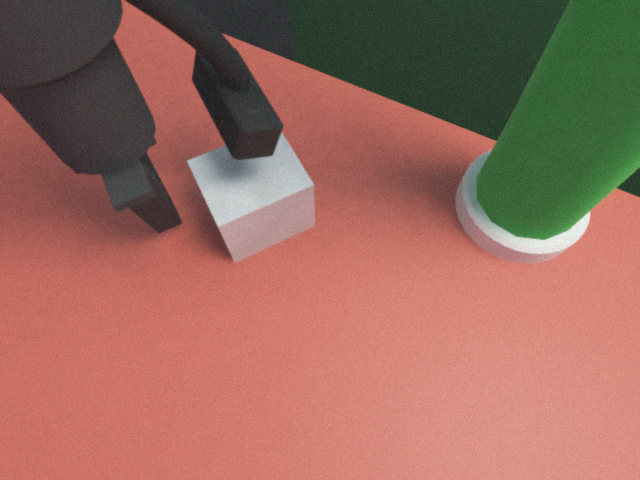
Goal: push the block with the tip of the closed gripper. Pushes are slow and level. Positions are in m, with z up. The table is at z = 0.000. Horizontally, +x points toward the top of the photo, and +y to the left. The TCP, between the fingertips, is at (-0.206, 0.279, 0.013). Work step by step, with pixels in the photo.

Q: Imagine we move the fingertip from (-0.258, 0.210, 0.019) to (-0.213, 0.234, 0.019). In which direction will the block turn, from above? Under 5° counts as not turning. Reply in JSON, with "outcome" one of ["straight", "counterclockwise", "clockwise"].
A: Center of mass: (255, 195)
Path: (259, 288) to (228, 225)
Looking along the push, its line passes 0.025 m left of the center of mass.
Pushing on the left turns it clockwise.
Answer: {"outcome": "clockwise"}
